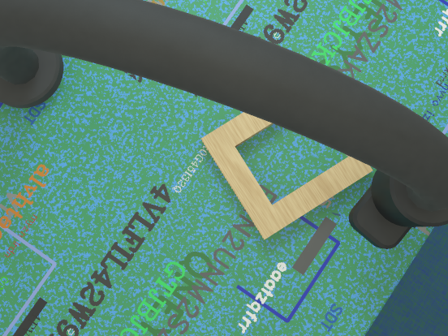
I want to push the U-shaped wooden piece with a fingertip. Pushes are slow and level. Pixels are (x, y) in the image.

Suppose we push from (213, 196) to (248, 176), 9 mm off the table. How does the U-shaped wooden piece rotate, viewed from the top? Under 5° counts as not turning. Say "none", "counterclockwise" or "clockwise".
none
